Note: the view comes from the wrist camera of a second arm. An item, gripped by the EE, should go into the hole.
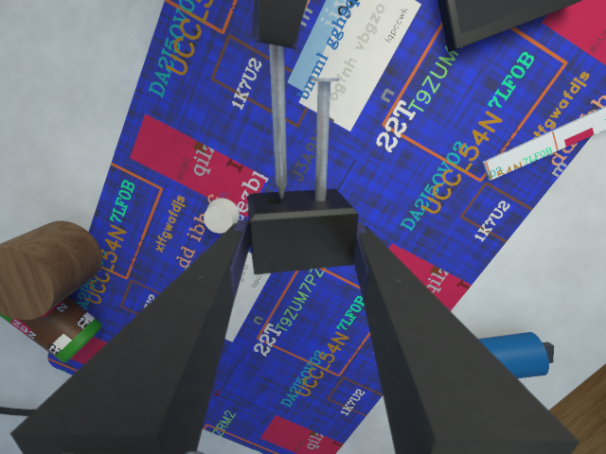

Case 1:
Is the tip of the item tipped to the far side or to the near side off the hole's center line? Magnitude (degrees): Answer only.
far side, 7 deg
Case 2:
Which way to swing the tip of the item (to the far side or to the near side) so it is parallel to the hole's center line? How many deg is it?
near side, 7 deg
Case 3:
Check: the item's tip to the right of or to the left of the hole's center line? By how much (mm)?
right, 4 mm
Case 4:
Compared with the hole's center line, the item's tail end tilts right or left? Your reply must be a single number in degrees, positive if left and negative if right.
1
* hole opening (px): (273, 201)
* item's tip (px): (281, 198)
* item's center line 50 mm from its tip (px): (277, 78)
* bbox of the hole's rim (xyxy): [266, 198, 281, 204]
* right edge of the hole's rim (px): (281, 201)
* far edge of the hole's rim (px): (273, 198)
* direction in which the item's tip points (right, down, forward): [0.00, 0.85, 0.53]
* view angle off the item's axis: 63 deg
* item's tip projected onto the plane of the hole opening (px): (281, 201)
